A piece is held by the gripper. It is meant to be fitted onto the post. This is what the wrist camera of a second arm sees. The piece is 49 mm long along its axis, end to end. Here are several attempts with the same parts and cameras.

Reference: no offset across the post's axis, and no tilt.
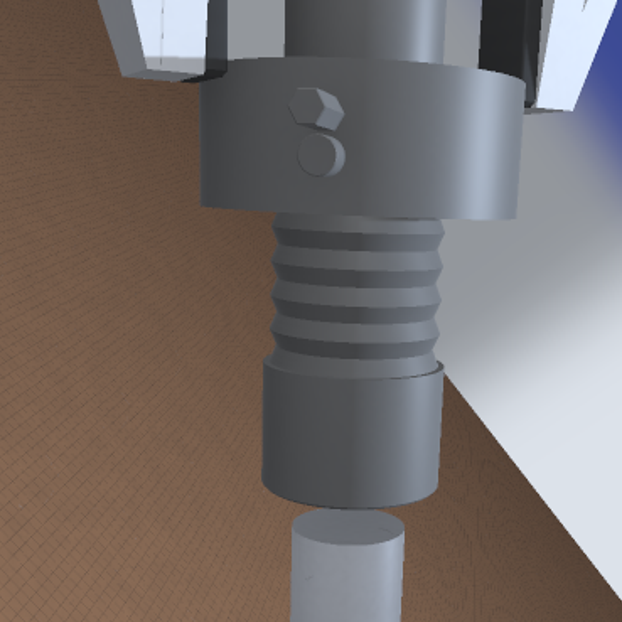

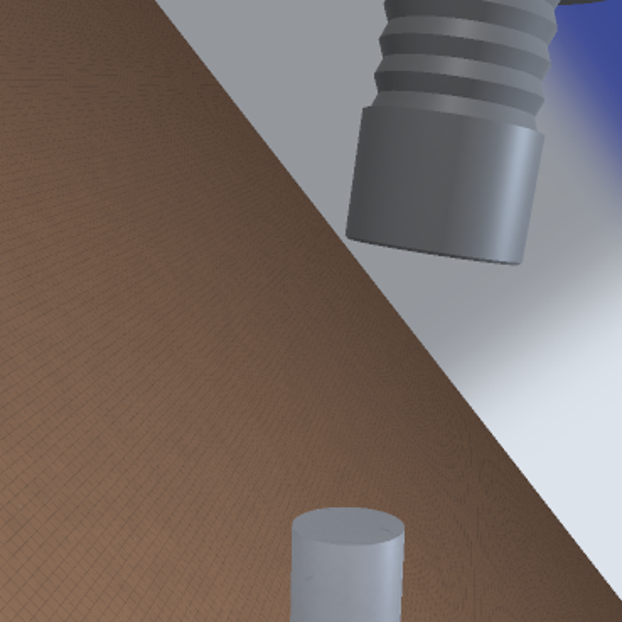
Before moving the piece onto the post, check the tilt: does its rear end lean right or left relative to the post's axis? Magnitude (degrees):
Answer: right, 6 deg

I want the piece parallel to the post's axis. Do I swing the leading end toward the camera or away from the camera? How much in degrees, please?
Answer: away, 1 deg

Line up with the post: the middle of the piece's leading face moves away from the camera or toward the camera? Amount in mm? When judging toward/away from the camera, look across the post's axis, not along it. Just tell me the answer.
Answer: toward, 3.6 mm
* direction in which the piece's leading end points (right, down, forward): [-0.15, 0.97, 0.21]
